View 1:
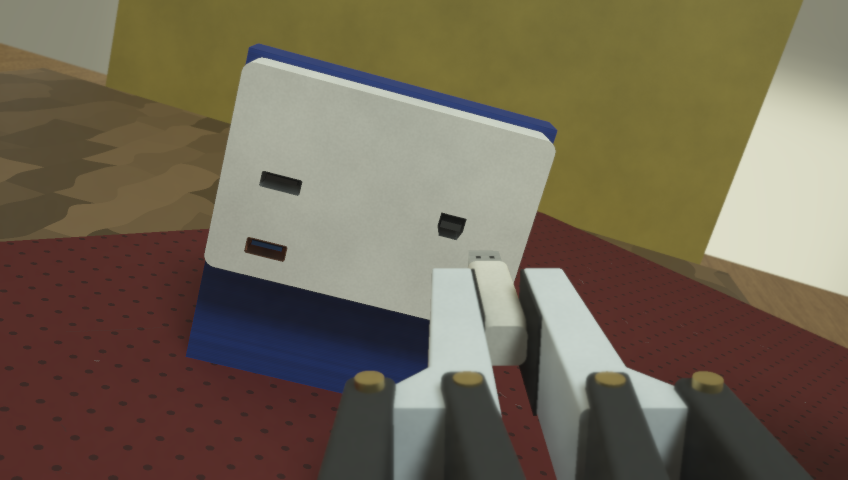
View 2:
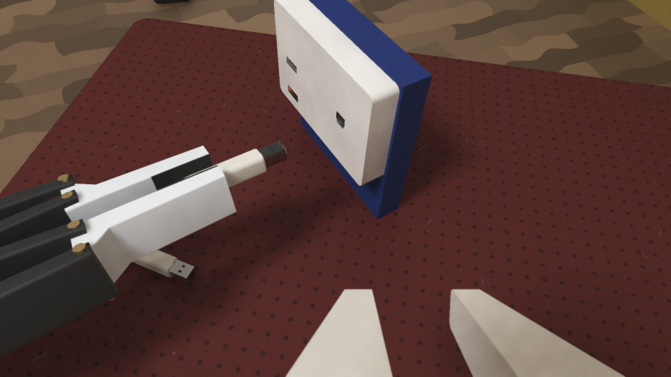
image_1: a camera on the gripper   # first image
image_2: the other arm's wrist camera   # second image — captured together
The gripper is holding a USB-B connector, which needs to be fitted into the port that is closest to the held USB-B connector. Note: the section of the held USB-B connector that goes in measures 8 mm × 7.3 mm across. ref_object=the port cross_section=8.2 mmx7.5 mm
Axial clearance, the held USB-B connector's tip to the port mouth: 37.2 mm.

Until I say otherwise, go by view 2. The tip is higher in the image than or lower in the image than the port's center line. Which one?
lower
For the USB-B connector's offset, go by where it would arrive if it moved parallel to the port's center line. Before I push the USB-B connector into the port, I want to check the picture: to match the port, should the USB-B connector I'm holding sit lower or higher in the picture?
higher
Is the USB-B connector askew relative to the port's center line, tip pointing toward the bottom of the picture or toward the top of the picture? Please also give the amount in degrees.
0.0°
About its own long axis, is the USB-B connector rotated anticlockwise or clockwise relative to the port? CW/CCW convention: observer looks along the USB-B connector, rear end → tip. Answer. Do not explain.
anticlockwise
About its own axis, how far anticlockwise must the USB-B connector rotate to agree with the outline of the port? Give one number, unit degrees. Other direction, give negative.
-14.6
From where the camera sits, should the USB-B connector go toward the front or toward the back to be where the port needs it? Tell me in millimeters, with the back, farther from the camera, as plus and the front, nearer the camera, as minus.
+6.0 mm
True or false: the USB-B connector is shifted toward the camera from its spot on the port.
True
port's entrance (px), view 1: (450, 226)
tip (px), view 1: (482, 263)
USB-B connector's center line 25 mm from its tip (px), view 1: (492, 297)
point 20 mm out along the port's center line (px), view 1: (454, 246)
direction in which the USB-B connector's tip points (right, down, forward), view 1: [-0.01, -0.29, 0.96]
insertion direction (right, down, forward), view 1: [-0.01, -0.29, 0.96]
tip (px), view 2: (283, 150)
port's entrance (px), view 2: (340, 120)
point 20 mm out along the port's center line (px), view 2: (307, 133)
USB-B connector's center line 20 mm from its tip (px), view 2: (246, 166)
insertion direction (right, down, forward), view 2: [0.85, -0.40, 0.35]
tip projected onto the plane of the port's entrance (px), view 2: (346, 124)
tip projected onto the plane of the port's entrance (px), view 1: (472, 224)
